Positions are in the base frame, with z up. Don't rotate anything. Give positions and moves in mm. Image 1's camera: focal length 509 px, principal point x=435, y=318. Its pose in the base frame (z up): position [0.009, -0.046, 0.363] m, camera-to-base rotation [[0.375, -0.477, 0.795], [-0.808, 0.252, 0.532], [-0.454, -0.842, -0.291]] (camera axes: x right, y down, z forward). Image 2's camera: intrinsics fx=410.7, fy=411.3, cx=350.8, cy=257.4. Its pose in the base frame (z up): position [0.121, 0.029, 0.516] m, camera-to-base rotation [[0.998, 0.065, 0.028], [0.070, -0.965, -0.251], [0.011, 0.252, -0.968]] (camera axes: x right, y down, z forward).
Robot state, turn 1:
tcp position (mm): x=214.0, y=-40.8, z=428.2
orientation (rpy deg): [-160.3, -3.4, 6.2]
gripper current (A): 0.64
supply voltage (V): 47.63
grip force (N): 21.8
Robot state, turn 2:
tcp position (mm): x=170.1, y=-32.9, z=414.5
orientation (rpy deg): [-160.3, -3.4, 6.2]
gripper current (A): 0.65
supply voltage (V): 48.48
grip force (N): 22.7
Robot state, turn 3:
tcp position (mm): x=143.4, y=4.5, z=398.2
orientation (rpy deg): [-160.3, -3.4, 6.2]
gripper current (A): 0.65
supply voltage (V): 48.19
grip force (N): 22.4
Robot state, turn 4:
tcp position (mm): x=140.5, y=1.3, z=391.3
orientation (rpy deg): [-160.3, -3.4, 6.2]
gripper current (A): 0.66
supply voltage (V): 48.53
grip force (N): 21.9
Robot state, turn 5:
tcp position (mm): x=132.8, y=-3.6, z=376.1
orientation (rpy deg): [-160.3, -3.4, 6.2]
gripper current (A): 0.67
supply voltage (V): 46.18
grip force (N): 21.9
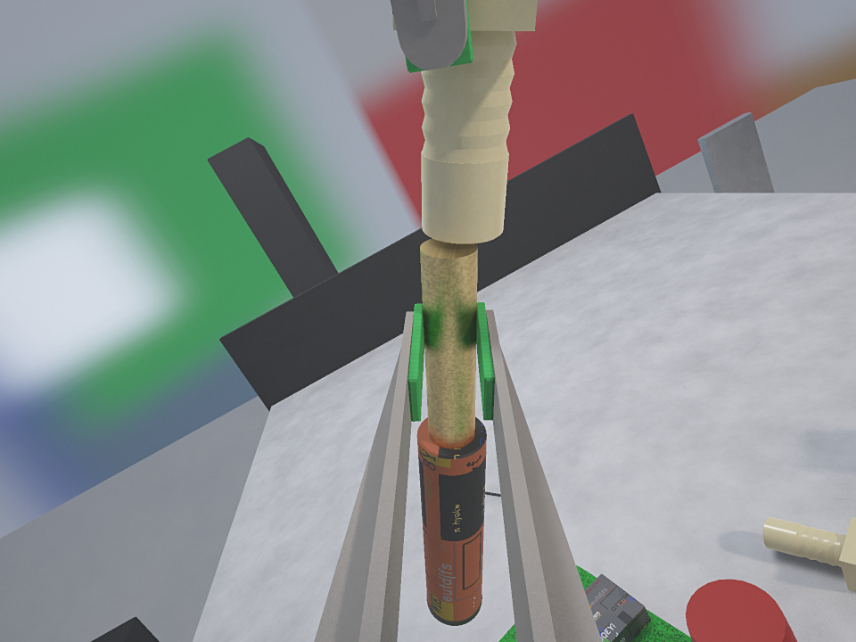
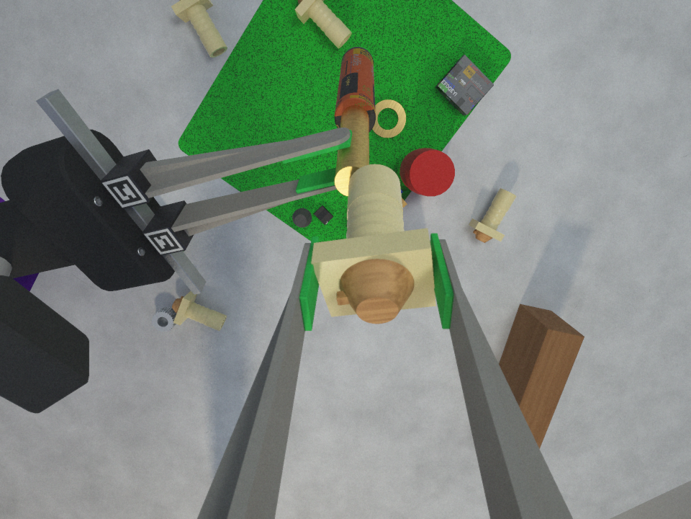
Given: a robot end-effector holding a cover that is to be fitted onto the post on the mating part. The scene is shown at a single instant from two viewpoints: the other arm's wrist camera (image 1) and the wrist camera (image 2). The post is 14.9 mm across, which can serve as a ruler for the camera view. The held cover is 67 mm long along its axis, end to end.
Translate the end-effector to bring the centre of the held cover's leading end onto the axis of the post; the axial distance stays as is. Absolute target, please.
x=123.3, y=-3.2, z=376.3
